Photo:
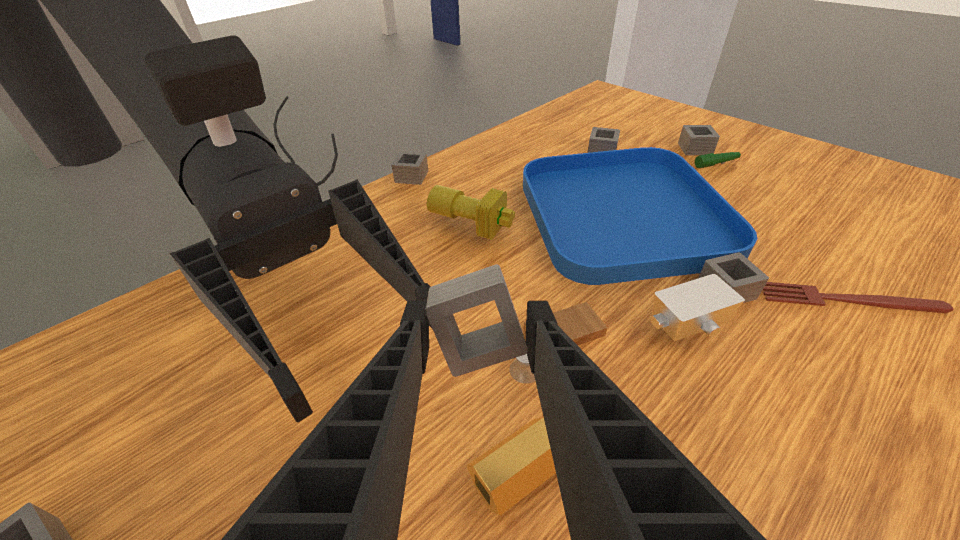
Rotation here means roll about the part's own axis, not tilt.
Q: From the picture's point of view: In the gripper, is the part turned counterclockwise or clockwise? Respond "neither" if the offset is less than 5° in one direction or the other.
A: counterclockwise

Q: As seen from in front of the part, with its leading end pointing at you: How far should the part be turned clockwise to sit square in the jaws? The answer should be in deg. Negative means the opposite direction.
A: -19.6

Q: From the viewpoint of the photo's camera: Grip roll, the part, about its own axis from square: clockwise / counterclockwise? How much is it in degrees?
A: counterclockwise, 19.6°

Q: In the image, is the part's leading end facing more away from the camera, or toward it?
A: away
